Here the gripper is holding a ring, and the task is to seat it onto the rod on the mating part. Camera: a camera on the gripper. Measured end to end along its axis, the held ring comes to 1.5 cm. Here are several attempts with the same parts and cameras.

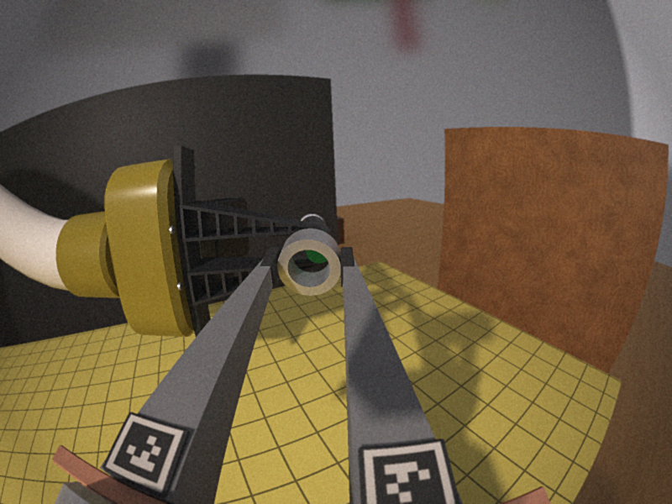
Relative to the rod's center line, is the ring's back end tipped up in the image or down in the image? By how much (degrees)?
Down, 11°
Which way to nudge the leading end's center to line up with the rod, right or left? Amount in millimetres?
Right, 5 mm

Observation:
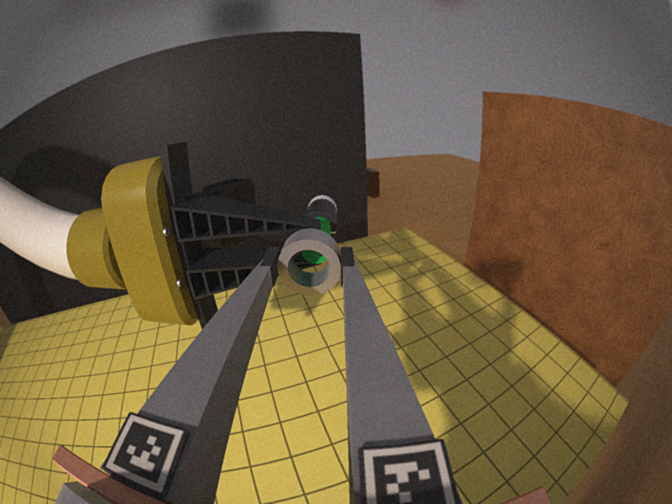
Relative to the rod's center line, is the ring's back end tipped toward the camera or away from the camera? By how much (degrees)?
0°
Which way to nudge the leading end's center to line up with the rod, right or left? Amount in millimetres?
Right, 2 mm

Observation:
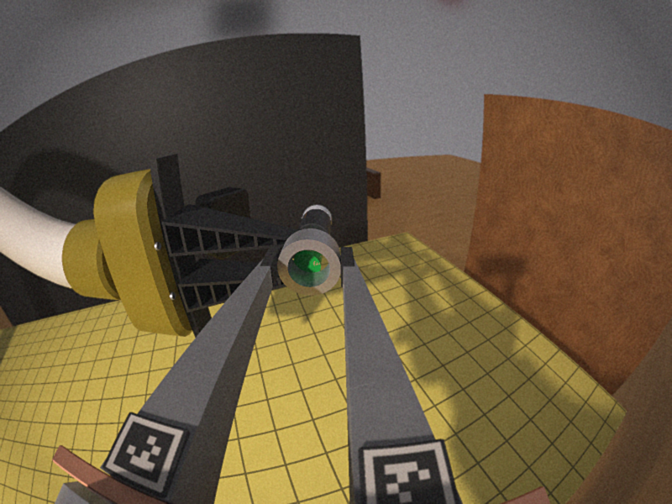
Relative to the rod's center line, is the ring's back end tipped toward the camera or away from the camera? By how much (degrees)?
0°
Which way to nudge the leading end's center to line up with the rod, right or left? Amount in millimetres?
Left, 1 mm

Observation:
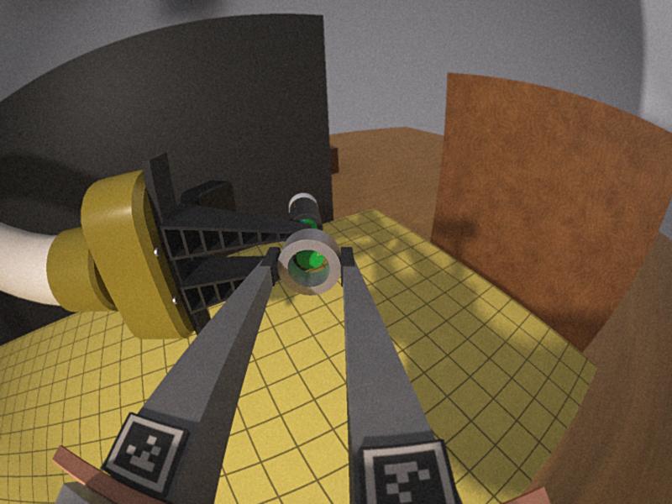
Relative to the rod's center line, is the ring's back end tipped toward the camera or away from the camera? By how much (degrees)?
Toward, 6°

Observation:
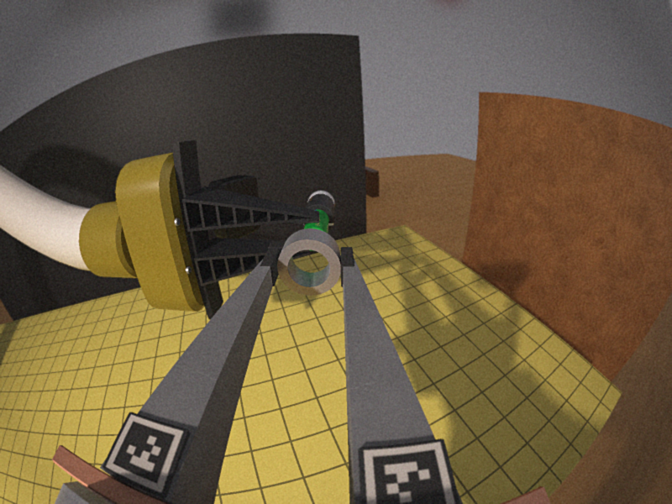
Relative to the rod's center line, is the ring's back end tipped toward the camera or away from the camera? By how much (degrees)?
0°
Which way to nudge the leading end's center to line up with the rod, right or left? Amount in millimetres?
0 mm

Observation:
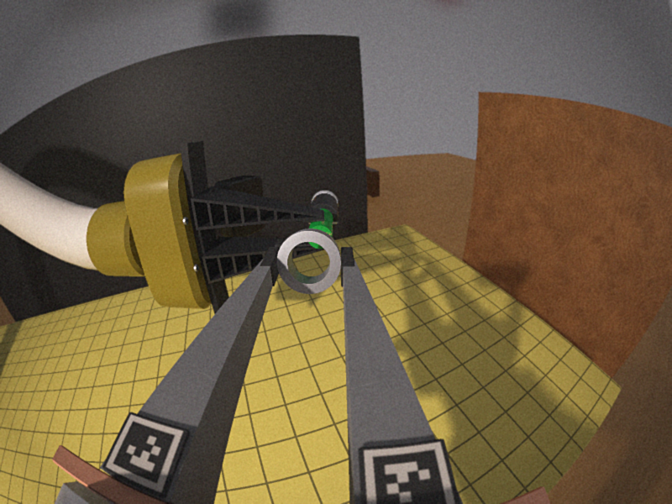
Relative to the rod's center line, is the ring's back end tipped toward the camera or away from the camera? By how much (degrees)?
Toward, 16°
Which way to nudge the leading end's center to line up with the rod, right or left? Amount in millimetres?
Right, 3 mm

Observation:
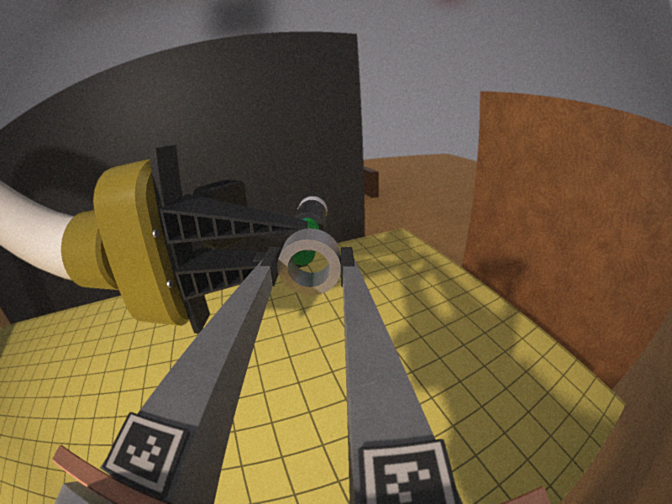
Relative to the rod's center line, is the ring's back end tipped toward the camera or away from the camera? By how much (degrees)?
0°
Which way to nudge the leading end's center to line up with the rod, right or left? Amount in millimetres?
Left, 6 mm

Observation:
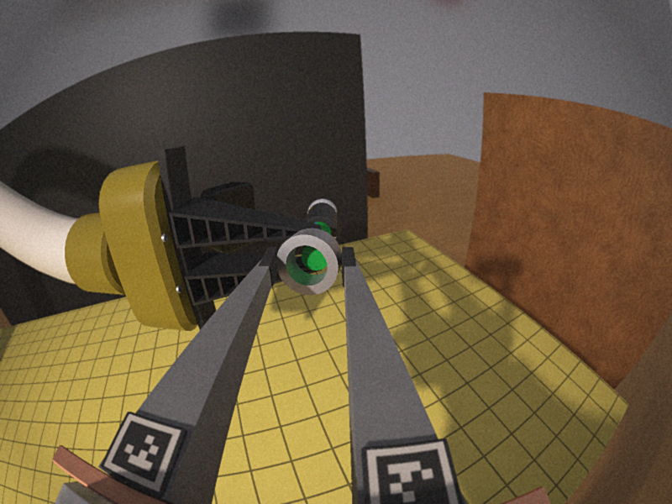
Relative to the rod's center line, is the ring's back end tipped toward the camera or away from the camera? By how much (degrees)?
Toward, 7°
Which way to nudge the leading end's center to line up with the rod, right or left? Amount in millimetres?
Right, 1 mm
